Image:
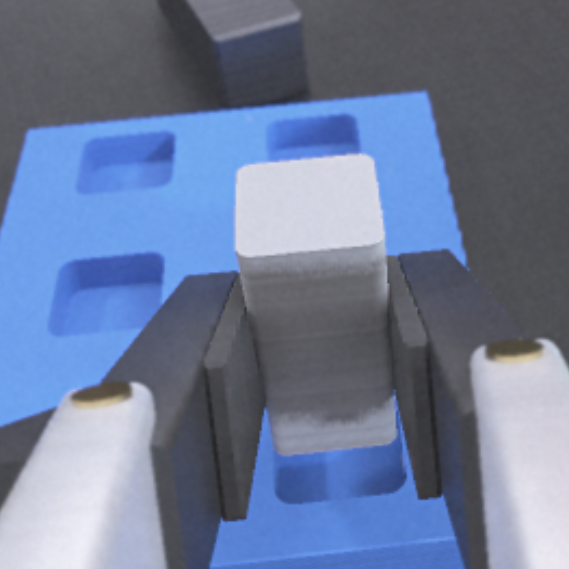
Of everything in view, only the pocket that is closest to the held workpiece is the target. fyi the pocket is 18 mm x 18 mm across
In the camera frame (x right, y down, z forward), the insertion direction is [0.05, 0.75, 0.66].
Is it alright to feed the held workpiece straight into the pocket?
Yes. It's lined up and straight, so guide it straight in.
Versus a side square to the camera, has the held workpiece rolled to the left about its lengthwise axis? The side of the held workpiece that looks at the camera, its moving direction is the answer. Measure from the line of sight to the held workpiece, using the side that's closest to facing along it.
yes
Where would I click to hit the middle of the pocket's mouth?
(337, 444)
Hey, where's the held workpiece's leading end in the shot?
(332, 401)
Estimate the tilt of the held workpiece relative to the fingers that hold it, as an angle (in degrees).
58°
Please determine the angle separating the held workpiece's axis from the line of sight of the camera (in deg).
39°
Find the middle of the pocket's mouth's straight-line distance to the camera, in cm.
14.6 cm
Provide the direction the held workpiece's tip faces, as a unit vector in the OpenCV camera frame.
[0.05, 0.75, 0.66]
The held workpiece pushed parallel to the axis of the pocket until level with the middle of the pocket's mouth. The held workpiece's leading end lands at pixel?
(337, 444)
